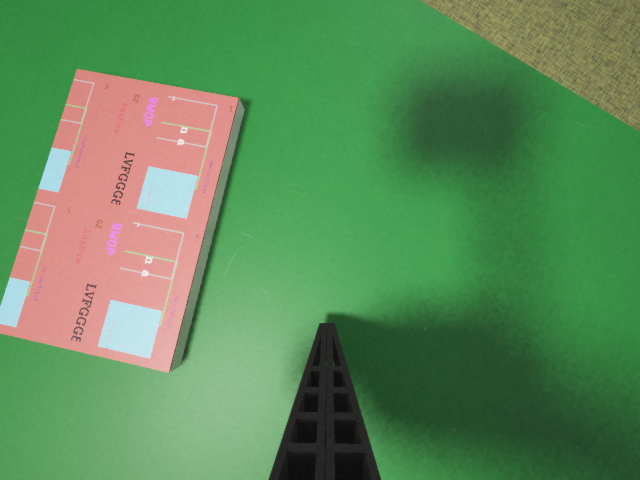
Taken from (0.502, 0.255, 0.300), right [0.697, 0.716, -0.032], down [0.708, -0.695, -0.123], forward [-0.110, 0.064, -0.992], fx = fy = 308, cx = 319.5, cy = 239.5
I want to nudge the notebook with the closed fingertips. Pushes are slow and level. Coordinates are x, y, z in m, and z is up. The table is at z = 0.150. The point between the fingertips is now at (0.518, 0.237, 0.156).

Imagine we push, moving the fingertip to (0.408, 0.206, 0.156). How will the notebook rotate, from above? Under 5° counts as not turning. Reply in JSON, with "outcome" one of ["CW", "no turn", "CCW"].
{"outcome": "no turn"}

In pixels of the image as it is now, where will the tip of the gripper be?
(121, 209)

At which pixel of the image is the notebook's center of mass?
(127, 213)

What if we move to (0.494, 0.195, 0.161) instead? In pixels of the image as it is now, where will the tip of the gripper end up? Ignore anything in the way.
(219, 362)
